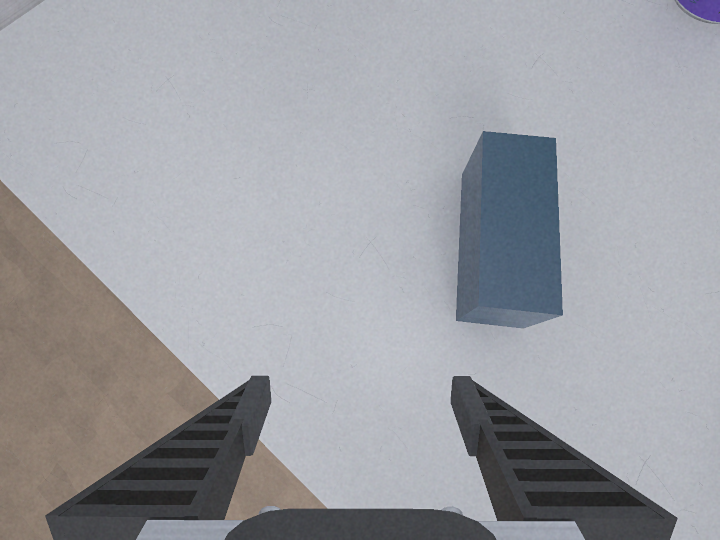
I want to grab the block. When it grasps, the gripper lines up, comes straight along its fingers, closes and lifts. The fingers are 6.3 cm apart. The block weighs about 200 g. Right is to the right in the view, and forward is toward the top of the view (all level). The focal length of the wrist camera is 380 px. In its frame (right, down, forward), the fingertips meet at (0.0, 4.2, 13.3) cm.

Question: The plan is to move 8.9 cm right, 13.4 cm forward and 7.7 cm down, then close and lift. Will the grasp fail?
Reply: No.

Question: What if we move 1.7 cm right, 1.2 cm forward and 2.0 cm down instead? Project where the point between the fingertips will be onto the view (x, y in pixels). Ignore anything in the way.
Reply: (402, 356)

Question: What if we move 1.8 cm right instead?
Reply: (413, 389)

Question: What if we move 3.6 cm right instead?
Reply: (463, 389)

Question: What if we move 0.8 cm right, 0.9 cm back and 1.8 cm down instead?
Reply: (382, 411)

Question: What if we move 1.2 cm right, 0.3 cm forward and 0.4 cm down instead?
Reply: (394, 379)

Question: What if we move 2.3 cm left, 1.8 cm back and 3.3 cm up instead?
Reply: (270, 467)

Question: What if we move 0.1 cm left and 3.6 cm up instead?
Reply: (356, 391)
